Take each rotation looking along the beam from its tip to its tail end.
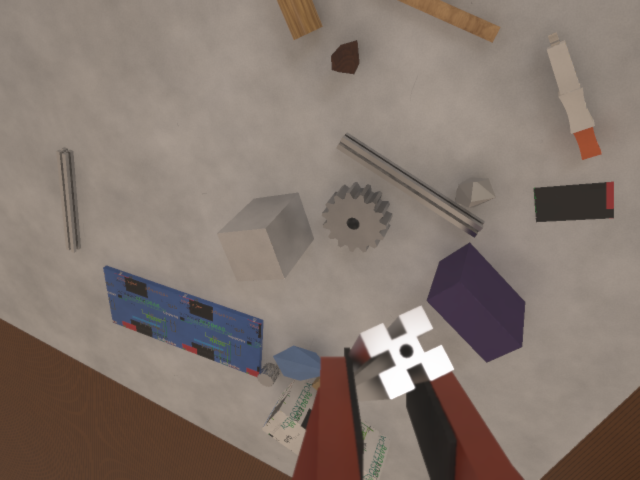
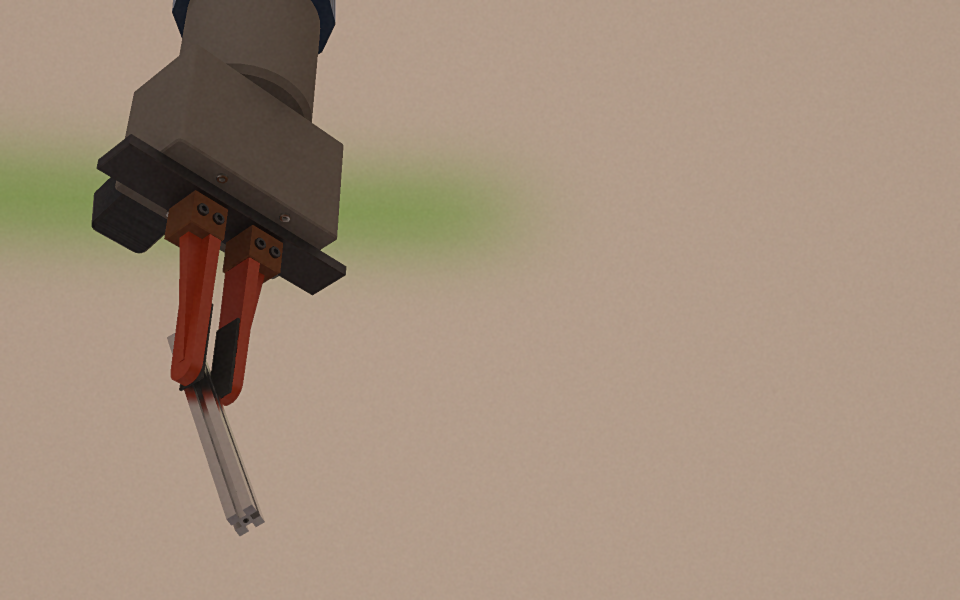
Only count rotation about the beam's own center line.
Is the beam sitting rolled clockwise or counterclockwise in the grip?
clockwise
